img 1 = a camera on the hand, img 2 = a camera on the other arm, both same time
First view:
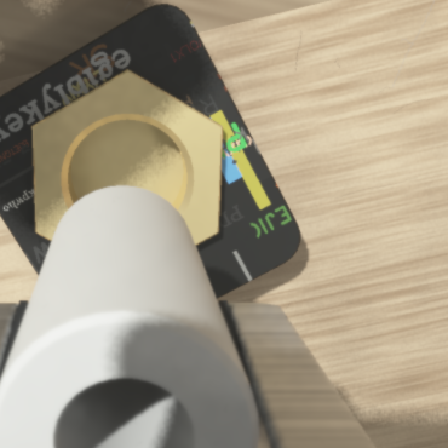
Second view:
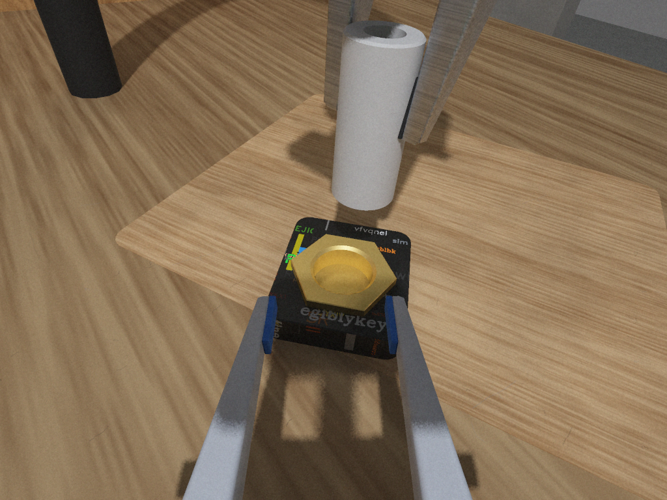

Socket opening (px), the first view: [127, 180]
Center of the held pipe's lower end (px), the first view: [122, 255]
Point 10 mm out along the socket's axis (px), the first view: [127, 188]
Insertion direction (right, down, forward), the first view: [0.00, -0.26, 0.97]
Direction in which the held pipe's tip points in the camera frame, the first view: [0.00, -0.26, 0.97]
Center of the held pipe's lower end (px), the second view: [362, 190]
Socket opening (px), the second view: [343, 268]
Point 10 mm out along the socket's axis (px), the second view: [345, 254]
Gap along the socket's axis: 45 mm
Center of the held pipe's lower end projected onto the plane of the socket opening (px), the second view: [352, 263]
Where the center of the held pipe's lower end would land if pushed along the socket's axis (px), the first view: [122, 202]
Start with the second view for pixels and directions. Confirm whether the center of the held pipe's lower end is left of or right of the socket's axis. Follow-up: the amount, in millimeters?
Right, 4 mm
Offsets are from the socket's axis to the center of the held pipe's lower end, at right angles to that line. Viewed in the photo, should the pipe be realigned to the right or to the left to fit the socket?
Left
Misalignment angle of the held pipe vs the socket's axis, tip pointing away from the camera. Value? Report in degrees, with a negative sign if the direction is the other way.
0
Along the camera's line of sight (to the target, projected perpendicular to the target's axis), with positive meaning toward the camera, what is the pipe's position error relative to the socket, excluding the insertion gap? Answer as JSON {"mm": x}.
{"mm": -4}
